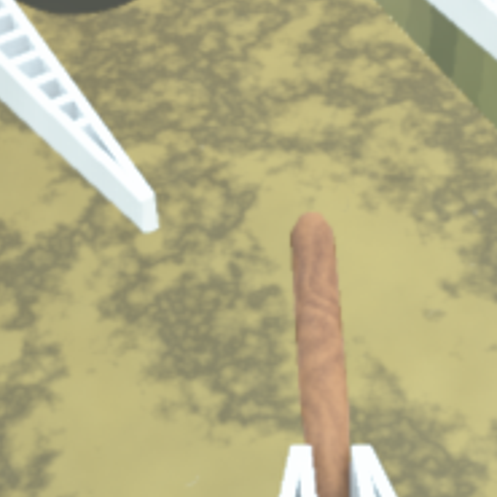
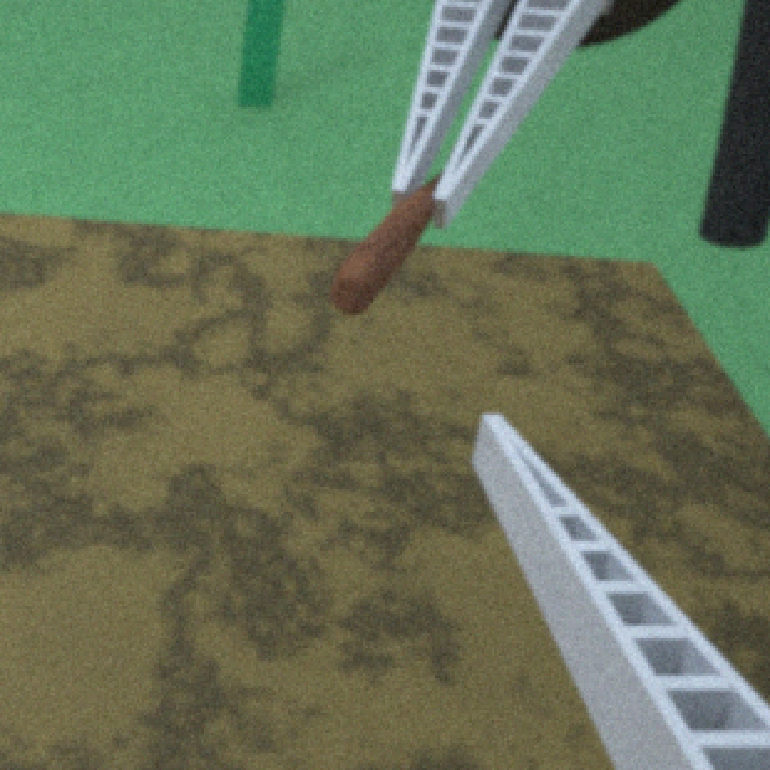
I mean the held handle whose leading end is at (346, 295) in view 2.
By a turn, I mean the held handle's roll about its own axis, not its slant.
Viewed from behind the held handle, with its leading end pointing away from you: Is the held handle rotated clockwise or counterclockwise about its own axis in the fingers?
counterclockwise
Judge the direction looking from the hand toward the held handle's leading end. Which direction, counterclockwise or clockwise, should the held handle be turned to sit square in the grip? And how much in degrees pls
clockwise, 10°
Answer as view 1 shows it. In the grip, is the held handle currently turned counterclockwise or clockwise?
counterclockwise
